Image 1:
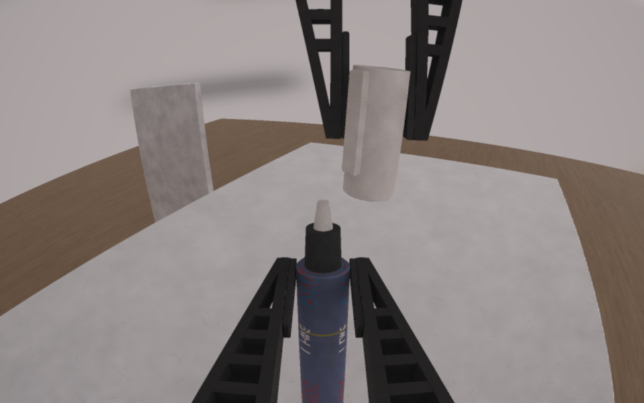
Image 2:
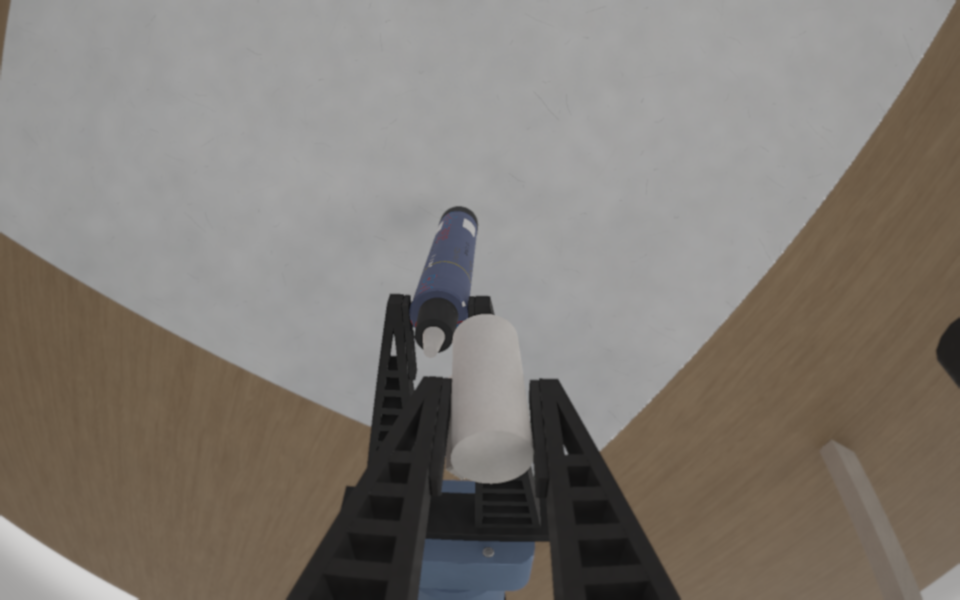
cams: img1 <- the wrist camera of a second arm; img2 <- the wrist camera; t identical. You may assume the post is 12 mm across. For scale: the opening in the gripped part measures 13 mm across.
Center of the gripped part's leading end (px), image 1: [368, 190]
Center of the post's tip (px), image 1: [323, 201]
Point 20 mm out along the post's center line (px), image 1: [323, 134]
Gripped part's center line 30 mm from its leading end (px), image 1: [379, 95]
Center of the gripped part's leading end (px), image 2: [485, 340]
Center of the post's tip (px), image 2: [430, 352]
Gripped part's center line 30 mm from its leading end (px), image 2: [490, 428]
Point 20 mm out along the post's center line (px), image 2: [420, 396]
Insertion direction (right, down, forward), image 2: [0.02, -0.43, 0.90]
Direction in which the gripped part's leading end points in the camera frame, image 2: [-0.03, -0.56, 0.83]
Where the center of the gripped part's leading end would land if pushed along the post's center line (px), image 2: [485, 336]
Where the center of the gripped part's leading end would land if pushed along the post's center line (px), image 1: [368, 197]
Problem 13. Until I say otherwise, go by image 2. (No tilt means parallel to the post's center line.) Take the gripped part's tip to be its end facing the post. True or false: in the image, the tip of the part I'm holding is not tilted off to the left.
False
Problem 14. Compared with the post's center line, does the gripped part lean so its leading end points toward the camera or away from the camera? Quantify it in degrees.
Toward, 7.8°
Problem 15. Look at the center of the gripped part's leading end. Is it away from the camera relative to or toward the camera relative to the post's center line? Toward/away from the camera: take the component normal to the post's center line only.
Toward
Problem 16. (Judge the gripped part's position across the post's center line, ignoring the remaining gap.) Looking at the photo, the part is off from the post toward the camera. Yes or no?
Yes
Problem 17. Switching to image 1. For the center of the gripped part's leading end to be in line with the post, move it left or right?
Left
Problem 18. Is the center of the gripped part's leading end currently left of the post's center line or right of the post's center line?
Right
